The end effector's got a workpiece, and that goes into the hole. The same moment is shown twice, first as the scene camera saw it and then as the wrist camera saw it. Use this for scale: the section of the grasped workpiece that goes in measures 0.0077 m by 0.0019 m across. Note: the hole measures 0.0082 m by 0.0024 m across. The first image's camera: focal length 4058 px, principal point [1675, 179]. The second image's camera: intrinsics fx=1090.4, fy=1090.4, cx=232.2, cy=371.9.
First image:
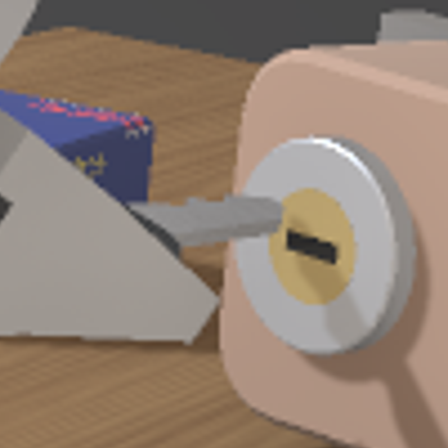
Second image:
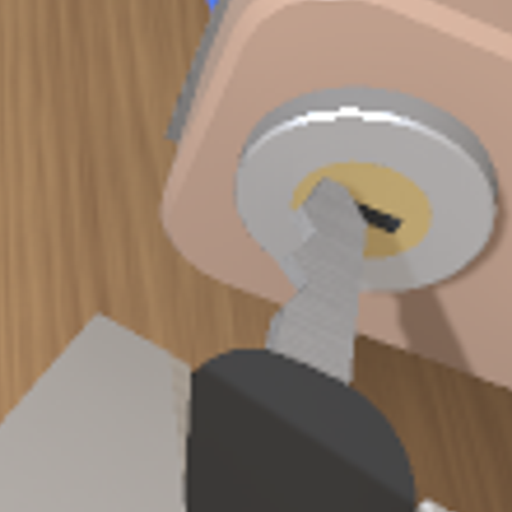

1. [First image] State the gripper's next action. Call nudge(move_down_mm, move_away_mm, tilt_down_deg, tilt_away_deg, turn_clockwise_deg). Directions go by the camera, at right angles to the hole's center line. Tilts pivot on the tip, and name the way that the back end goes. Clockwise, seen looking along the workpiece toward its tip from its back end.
nudge(4.9, -3.1, -1, 3, -13)
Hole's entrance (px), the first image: [312, 247]
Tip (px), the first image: [274, 208]
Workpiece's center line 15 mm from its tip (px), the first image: [179, 222]
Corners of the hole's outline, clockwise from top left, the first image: [287, 228], [339, 245], [336, 265], [285, 248]
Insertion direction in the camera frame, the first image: [0.46, -0.08, 0.89]
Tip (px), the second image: [330, 187]
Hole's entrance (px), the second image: [360, 212]
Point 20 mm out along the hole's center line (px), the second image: [329, 380]
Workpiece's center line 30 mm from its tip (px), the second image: [292, 472]
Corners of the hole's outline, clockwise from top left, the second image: [327, 189], [404, 220], [393, 234], [317, 204]
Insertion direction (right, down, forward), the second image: [0.20, -0.82, 0.54]
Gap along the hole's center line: 1.9 mm
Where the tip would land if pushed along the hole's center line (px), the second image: [333, 172]
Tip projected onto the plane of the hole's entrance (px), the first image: [287, 207]
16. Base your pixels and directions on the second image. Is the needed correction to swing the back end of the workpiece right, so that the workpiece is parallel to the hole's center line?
No
